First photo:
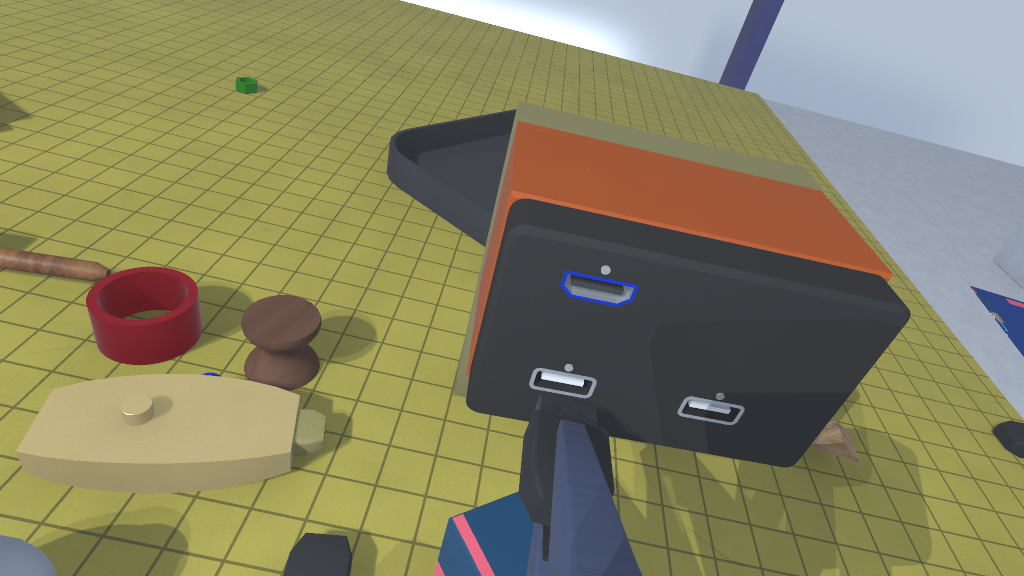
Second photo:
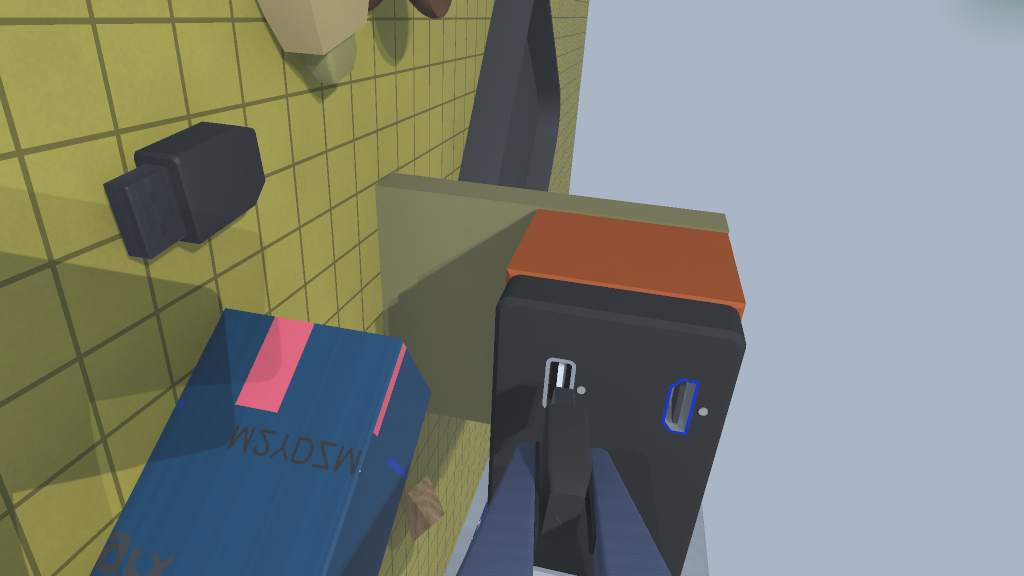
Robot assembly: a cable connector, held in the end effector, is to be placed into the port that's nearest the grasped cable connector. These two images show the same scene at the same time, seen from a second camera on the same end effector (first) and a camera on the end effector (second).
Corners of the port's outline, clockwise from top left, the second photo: [550, 360], [572, 364], [566, 409], [546, 405]
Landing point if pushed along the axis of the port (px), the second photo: [565, 386]
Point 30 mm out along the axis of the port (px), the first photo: [567, 492]
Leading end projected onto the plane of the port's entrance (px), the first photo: [564, 378]
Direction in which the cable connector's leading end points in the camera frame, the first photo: [0.07, -0.43, 0.90]
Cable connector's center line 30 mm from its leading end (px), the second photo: [561, 512]
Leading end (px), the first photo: [565, 407]
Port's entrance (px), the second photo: [558, 385]
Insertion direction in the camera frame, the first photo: [0.03, -0.58, 0.81]
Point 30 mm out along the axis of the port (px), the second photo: [535, 478]
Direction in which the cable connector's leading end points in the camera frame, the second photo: [0.05, -0.41, 0.91]
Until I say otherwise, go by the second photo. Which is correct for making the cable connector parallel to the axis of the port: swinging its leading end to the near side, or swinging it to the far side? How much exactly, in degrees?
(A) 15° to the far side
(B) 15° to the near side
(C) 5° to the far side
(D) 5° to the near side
D
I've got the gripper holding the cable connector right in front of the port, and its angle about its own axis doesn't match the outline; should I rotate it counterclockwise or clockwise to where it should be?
Rotate it 5° counterclockwise.
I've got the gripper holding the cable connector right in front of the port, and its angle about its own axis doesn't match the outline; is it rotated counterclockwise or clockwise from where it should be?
It's rotated 5° clockwise from where it should be.
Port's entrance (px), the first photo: [562, 383]
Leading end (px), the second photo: [559, 410]
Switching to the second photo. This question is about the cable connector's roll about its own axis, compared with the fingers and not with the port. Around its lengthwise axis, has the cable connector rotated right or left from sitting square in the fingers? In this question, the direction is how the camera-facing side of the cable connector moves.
Right
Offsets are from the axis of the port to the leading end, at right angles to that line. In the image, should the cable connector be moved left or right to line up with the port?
Left
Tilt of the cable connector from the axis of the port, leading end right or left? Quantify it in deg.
Left, 9°
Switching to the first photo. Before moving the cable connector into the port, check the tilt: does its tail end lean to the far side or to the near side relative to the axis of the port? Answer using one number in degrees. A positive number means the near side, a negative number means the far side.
10
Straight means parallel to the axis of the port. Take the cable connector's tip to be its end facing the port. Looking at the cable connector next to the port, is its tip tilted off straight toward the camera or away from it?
Its tip is tilted off away from the camera.
